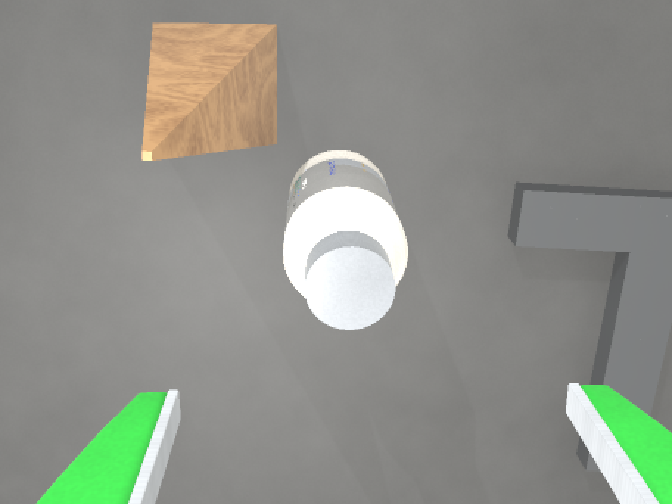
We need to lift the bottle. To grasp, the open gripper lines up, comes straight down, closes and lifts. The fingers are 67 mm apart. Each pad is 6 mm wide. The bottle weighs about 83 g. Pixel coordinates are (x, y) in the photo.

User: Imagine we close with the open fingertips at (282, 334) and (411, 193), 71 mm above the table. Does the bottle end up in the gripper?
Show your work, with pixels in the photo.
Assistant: Way in: clear.
The fingers overlap it by 22 mm from their tips.
Width at the pads: 35 mm
Once gripped, the pads press on it about 30° from head-on.
Weight: about 83 g
Center of mass: (342, 230), 1 mm horizontally from the middle of where it's gripped
The pads can hold that.
Answer: Yes.
